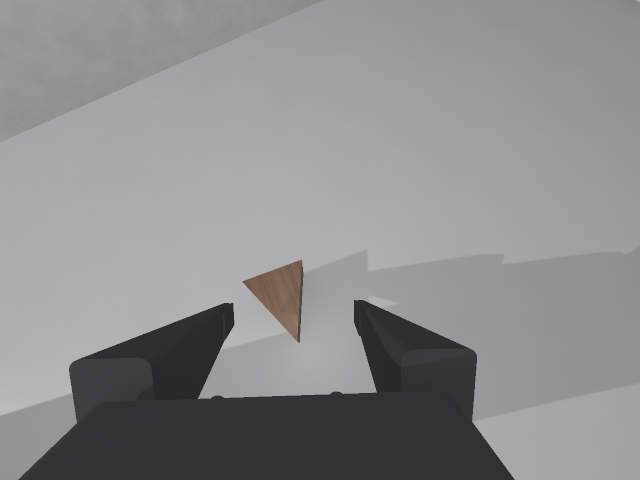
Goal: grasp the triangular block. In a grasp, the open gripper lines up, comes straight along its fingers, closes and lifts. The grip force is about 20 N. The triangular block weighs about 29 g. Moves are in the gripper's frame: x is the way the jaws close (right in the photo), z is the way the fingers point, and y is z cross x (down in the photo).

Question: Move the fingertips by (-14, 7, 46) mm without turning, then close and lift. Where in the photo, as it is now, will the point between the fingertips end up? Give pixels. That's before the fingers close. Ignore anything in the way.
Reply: (279, 297)

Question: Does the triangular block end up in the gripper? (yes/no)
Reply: yes
